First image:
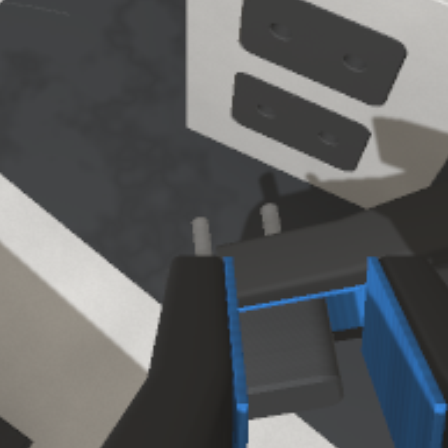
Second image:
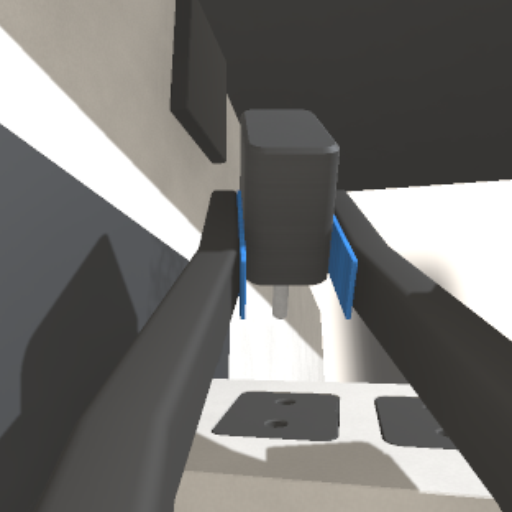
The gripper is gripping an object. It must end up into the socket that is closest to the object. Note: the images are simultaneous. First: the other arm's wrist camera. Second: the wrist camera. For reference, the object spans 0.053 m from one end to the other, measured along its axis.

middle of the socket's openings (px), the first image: (296, 125)
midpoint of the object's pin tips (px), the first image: (234, 213)
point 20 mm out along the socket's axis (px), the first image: (266, 184)
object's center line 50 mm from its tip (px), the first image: (260, 392)
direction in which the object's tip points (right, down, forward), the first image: [-0.10, -0.86, 0.49]
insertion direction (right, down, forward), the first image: [0.45, -0.84, 0.31]
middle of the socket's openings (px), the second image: (281, 411)
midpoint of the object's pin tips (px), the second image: (276, 294)
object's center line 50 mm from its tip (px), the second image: (283, 137)
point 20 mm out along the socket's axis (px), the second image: (277, 336)
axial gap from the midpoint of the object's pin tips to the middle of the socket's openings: 31.4 mm
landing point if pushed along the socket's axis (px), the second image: (282, 406)
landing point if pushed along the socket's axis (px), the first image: (282, 118)

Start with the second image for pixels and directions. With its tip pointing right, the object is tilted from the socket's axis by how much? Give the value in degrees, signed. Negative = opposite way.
-5

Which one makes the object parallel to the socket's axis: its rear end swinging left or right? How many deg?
left, 5°

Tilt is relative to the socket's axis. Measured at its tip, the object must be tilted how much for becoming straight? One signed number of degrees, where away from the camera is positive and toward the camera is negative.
-33°

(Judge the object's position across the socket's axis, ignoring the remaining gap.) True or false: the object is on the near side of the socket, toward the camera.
False

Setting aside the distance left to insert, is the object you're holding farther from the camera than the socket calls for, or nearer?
Farther

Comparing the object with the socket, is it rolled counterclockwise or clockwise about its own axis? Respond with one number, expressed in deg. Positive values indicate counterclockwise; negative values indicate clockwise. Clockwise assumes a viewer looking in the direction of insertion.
14

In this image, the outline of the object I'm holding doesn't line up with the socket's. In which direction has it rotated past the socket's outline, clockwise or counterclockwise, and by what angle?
Counterclockwise, 14°.

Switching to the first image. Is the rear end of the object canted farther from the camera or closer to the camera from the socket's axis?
closer

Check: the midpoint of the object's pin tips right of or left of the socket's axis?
left

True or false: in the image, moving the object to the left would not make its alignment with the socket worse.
False
